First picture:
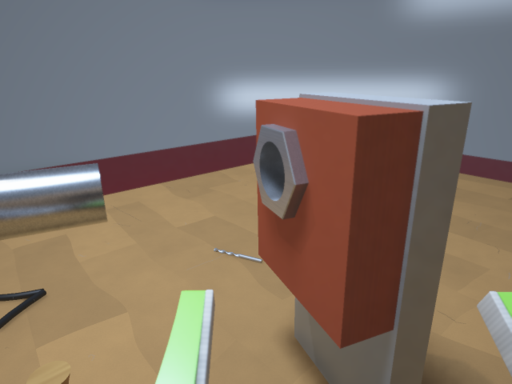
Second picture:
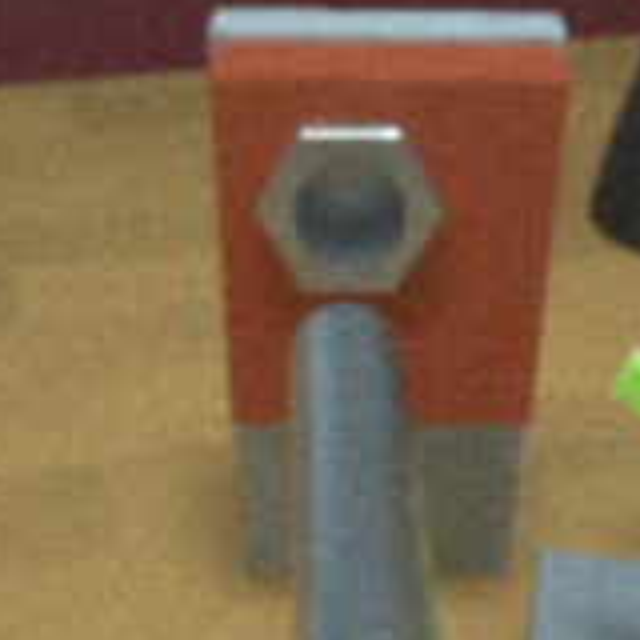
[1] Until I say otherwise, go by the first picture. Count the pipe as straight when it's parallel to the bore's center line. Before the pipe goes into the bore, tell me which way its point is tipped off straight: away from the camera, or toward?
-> Away

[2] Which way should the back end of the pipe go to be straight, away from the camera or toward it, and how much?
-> Away from the camera, 2 degrees.

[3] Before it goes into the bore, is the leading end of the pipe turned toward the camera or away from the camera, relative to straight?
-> away
